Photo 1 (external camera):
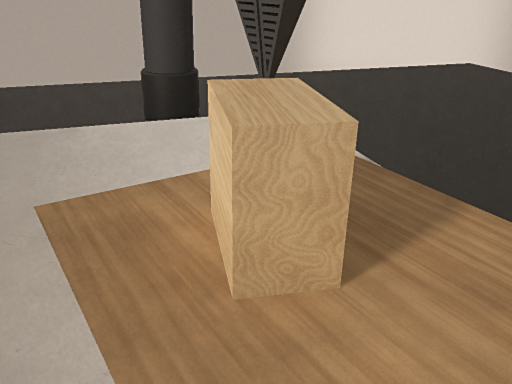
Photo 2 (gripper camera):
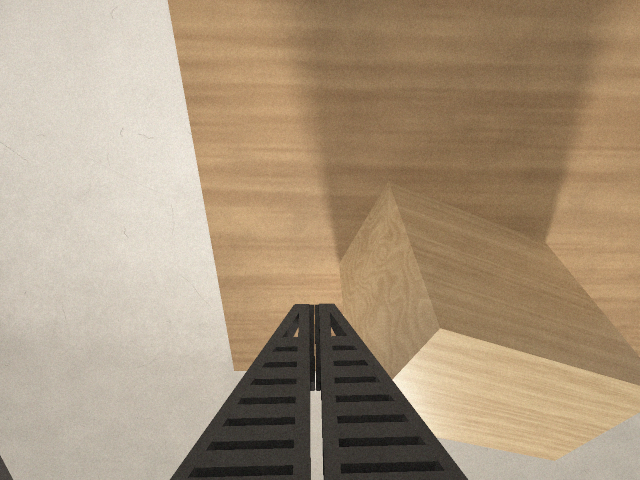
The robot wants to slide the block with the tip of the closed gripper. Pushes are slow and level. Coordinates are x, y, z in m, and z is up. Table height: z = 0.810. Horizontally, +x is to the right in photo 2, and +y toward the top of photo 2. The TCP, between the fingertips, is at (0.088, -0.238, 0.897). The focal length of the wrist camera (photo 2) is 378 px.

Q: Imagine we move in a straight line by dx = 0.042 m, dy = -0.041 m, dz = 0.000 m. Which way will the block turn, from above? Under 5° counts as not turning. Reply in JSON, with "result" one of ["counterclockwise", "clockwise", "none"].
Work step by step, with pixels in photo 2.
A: The push goes from (314, 309) to (425, 381).
In photo 2, it goes mostly right.
The center of mass is at (467, 314). Projected to the push's height, it's at (502, 392).
The push's line passes below the center of mass.
Pushing right, below the center of mass, turns it counterclockwise.
Answer: {"result": "counterclockwise"}

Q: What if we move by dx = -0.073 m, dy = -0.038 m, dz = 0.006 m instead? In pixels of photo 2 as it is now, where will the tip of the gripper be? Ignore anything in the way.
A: (111, 399)

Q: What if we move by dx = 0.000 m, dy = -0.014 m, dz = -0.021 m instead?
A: (314, 293)

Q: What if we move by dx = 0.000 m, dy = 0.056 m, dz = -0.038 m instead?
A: (311, 88)

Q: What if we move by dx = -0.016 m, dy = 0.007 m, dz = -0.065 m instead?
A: (275, 187)

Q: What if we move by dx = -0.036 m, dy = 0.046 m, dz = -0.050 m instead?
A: (205, 110)

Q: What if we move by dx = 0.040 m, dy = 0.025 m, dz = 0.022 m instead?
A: (490, 305)

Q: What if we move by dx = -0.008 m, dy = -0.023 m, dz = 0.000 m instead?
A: (290, 354)

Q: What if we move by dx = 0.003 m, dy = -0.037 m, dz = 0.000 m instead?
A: (324, 377)
